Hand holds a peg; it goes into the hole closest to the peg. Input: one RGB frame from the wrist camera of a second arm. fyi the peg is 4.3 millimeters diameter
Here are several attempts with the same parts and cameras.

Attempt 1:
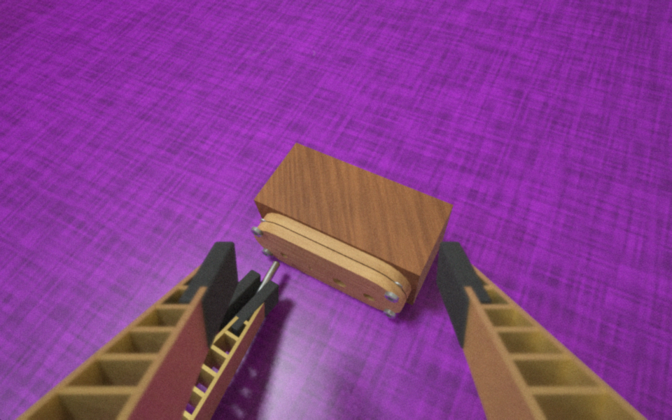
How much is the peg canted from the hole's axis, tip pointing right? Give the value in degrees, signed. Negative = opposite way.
-2.7
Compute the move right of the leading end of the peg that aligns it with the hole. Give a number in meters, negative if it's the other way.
+0.001
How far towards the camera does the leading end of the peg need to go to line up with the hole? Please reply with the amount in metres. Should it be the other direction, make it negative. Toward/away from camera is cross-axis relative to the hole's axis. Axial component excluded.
+0.003
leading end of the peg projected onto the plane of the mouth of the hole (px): (281, 255)

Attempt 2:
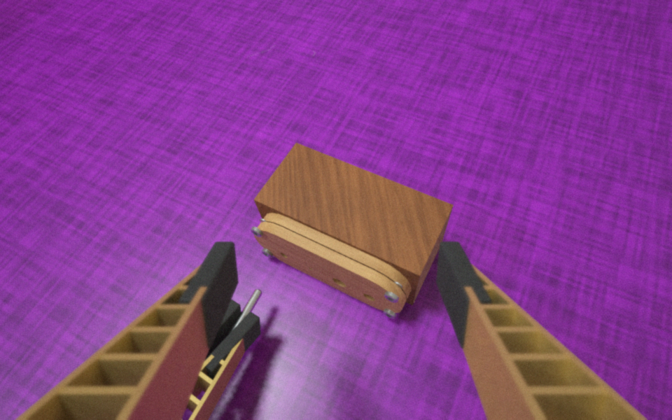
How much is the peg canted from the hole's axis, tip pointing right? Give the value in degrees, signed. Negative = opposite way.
-2.5
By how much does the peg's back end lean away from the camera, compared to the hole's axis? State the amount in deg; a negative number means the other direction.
-8.3
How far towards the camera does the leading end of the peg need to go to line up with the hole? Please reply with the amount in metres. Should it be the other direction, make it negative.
-0.004
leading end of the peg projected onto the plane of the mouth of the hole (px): (283, 253)

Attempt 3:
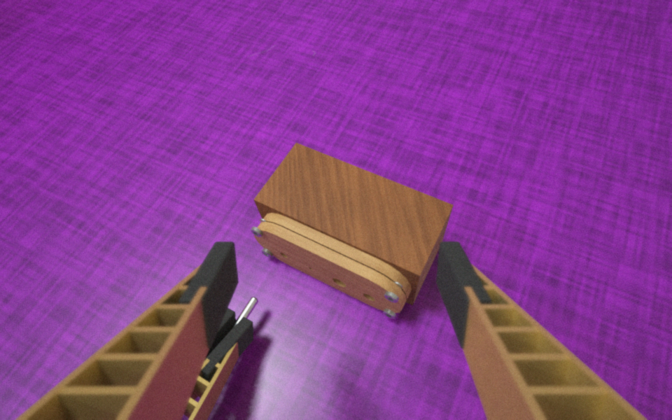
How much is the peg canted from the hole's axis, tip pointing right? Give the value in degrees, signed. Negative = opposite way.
0.0
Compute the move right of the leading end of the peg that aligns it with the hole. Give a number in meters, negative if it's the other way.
0.000
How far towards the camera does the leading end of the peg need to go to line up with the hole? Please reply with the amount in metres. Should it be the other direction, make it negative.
0.000
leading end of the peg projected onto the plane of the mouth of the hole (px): (283, 255)

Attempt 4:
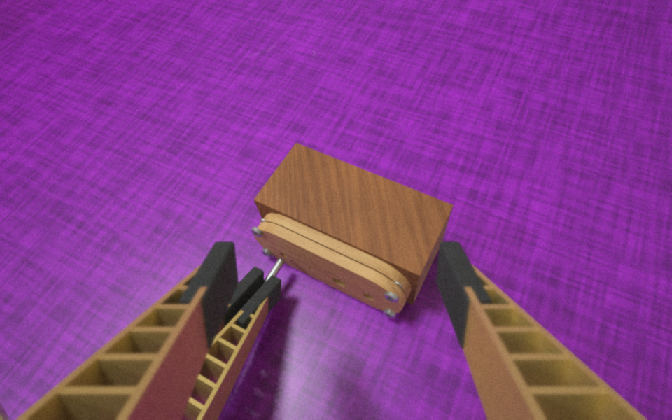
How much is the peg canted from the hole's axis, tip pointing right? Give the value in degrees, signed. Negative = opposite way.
-0.2
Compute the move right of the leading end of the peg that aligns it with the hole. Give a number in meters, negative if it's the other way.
-0.001
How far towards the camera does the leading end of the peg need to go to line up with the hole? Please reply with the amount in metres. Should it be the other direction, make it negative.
-0.001
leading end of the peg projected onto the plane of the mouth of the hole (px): (284, 255)

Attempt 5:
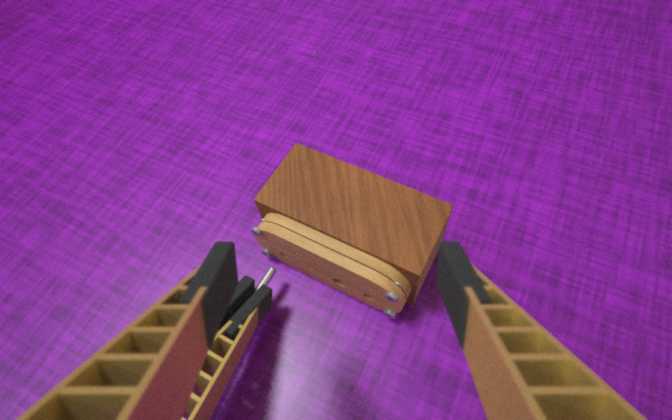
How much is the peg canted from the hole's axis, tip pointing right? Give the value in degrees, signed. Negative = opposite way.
+0.5
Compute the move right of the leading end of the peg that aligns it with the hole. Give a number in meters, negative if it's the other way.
+0.001
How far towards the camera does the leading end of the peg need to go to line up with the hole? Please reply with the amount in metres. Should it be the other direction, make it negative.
-0.001
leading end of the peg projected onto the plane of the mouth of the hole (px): (282, 254)
